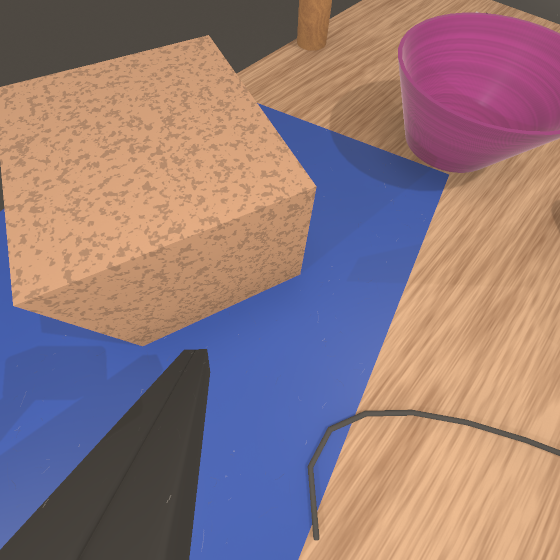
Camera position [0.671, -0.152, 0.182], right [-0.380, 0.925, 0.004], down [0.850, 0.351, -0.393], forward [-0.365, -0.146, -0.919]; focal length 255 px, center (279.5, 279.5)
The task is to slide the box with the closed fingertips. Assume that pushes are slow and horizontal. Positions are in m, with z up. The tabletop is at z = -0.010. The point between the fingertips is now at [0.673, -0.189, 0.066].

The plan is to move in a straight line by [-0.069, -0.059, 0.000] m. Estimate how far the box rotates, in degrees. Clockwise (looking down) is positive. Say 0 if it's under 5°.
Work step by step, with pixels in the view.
The push goes from [198, 359] to [167, 201].
In the view, it goes mostly up.
The center of mass is at [174, 198]. Projected to the push's height, it's at [158, 168].
The push's line passes through the center of mass.
Pushing up, through the center of mass, slides it with almost no turn.
Answer: 0

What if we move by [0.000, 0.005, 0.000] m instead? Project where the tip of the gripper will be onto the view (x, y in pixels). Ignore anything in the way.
[208, 362]

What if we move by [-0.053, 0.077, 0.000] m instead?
[397, 316]

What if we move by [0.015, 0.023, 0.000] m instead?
[229, 417]

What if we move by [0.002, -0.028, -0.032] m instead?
[169, 349]
